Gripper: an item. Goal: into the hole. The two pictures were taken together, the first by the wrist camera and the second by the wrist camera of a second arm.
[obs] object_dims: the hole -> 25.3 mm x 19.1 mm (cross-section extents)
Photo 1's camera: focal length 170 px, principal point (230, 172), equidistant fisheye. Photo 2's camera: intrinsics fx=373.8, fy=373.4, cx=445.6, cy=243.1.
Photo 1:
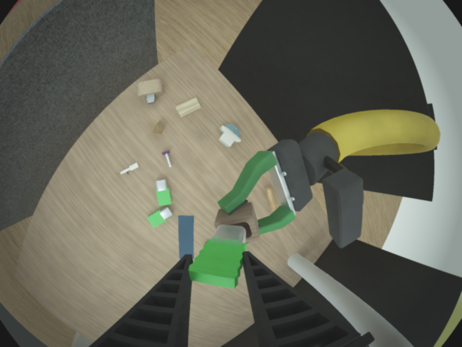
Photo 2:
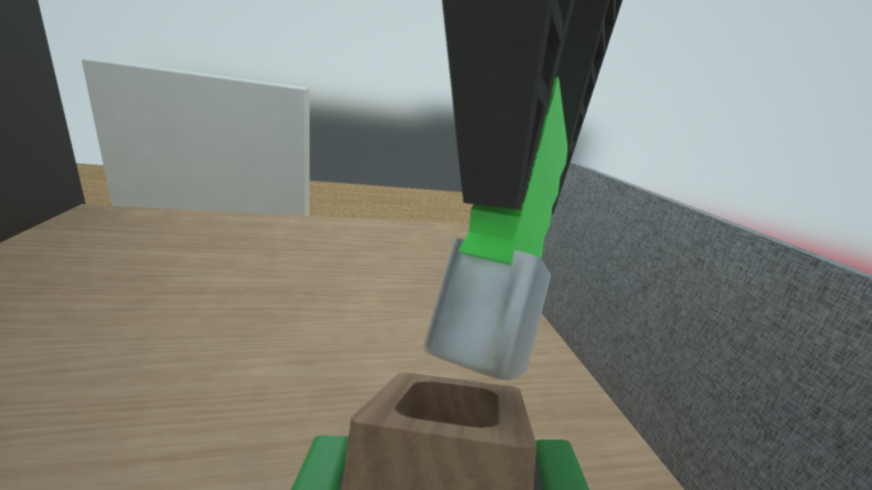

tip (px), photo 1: (231, 234)
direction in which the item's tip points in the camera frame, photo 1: [0.22, -0.17, 0.96]
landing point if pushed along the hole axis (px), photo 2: (473, 399)
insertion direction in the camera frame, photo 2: [-0.10, 0.99, -0.11]

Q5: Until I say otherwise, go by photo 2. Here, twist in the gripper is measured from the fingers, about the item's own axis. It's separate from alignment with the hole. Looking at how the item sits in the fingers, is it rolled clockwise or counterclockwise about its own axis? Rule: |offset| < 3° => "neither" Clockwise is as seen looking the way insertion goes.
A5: neither
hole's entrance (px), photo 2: (451, 400)

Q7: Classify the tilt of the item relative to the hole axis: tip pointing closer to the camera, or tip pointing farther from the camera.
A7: closer

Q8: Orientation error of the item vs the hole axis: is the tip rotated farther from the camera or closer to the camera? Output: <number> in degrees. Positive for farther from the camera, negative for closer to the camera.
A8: -4

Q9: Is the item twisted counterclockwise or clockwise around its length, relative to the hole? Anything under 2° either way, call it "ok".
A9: clockwise
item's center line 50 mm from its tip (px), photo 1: (214, 272)
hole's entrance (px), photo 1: (237, 231)
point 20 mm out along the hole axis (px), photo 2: (460, 300)
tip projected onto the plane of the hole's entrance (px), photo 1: (232, 229)
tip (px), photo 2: (476, 363)
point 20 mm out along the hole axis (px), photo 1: (235, 246)
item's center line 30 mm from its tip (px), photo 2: (513, 227)

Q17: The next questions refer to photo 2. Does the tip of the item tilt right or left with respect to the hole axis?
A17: left

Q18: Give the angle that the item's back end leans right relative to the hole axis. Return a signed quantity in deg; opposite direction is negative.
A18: 11

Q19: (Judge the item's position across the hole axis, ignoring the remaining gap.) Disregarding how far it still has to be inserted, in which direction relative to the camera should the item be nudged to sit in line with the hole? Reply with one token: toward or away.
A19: toward

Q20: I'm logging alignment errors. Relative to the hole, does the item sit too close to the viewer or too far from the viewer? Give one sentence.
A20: It sits too far from the viewer.

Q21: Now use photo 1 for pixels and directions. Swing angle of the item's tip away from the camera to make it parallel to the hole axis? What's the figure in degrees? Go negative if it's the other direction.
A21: -8

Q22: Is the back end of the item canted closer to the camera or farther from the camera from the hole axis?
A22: closer
